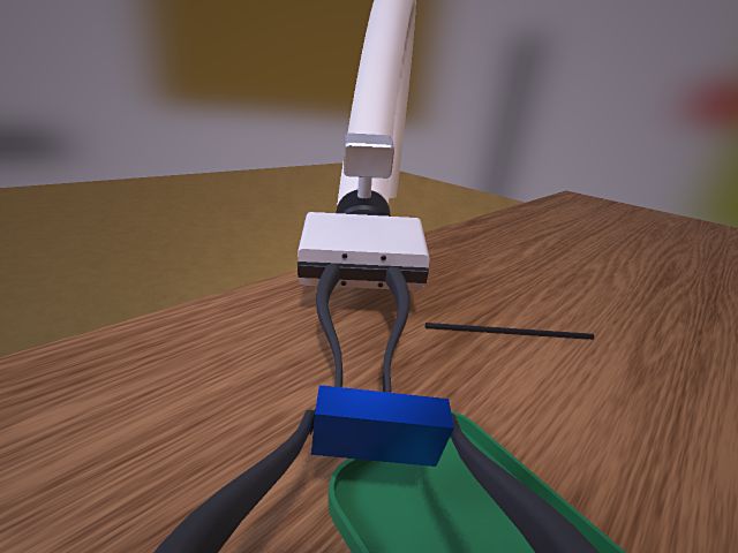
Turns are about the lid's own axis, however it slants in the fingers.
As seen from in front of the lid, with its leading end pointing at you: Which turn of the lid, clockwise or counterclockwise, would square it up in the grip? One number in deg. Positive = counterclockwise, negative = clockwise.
-9
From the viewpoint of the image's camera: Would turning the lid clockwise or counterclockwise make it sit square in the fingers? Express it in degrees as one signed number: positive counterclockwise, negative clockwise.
9
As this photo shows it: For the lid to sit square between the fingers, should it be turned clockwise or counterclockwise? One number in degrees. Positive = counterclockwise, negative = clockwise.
9
